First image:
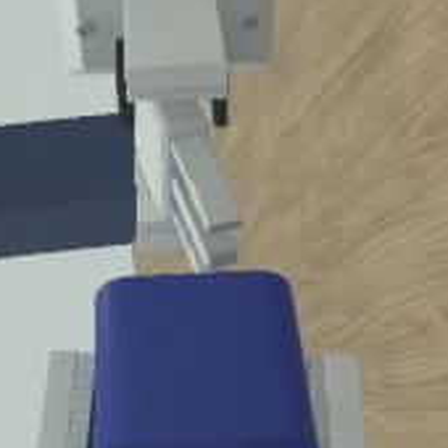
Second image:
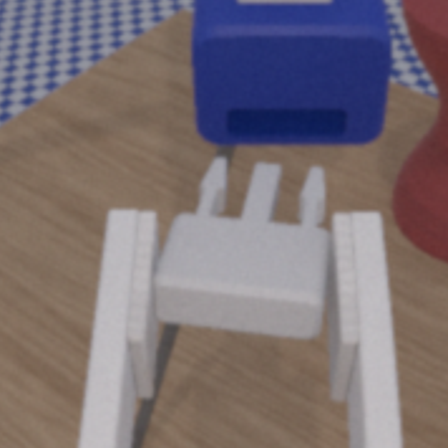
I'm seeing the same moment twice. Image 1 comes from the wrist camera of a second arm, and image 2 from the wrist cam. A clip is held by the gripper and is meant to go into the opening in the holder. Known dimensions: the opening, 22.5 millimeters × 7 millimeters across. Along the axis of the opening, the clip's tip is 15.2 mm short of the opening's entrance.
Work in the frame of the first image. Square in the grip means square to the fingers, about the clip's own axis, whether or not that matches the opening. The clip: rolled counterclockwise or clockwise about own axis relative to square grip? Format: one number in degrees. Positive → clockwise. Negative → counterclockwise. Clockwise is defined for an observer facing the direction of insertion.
1.0

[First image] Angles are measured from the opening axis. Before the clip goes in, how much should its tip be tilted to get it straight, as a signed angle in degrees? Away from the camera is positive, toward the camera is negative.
-9.9°

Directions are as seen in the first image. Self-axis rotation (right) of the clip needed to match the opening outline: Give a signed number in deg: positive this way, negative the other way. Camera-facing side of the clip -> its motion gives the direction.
0.7

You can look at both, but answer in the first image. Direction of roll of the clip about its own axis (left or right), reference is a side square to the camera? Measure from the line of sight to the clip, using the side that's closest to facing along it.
Right

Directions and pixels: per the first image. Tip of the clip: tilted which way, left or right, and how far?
13.1° to the right

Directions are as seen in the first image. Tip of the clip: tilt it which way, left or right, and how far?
13.1° to the left

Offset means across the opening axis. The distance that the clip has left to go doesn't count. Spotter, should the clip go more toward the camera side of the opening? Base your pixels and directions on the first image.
No
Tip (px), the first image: [223, 260]
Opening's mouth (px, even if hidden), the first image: [239, 344]
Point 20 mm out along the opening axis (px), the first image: [228, 256]
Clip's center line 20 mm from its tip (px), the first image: [185, 174]
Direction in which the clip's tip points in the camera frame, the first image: [0.26, 0.82, -0.51]
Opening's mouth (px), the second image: [286, 122]
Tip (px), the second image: [268, 176]
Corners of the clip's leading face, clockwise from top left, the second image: [215, 157], [323, 168], [321, 195], [214, 184]
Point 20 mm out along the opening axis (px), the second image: [289, 201]
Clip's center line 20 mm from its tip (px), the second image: [252, 242]
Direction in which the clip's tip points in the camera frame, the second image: [0.24, -0.58, 0.78]
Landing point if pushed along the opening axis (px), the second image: [267, 117]
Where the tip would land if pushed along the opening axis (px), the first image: [232, 329]

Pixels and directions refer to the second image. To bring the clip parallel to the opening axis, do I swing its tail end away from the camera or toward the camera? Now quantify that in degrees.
Away, 14.6 deg

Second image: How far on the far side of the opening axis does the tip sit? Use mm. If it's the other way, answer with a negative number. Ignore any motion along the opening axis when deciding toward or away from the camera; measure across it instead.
-1.4

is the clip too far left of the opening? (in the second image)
yes

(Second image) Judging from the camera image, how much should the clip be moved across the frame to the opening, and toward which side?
3.6 mm toward the right
